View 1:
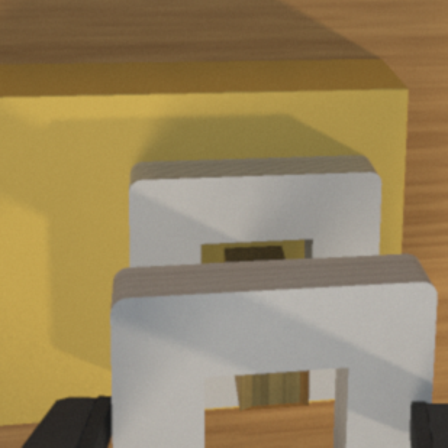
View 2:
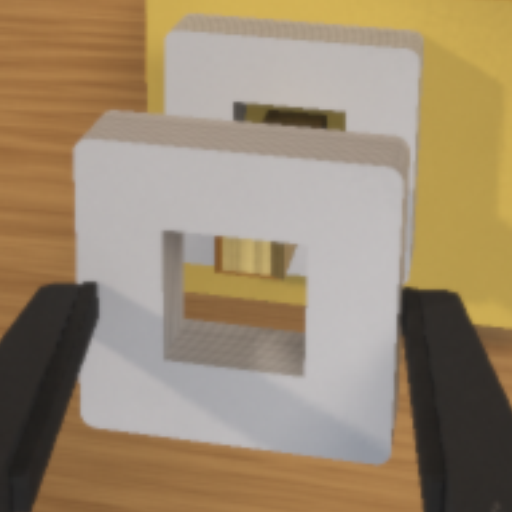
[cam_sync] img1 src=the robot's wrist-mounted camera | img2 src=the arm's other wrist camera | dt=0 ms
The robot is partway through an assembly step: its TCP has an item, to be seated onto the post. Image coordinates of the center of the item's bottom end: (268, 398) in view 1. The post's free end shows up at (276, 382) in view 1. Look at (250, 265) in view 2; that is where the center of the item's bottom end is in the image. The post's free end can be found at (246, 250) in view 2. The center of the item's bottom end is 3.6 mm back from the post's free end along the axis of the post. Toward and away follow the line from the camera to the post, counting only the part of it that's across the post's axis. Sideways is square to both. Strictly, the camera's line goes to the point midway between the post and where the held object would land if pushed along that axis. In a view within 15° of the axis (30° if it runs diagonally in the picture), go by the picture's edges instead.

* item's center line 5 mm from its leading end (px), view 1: (272, 419)
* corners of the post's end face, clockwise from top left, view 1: (252, 362), (300, 359), (299, 402), (252, 406)
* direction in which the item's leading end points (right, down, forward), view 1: [-0.19, -0.21, 0.96]
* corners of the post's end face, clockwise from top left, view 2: (222, 225), (270, 230), (270, 275), (222, 269)
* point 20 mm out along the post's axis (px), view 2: (205, 341)
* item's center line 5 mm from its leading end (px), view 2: (241, 286)
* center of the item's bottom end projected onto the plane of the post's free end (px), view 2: (257, 250)
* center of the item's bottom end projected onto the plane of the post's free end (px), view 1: (265, 384)

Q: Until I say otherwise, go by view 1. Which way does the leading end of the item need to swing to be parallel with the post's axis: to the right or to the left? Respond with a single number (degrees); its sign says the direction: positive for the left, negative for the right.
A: 0

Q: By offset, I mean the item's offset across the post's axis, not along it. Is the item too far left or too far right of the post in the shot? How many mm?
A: Left, 1.4 mm

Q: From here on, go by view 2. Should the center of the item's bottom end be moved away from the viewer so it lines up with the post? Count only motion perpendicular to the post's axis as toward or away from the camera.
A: yes

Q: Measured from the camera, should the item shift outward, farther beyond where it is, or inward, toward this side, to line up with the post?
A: Outward
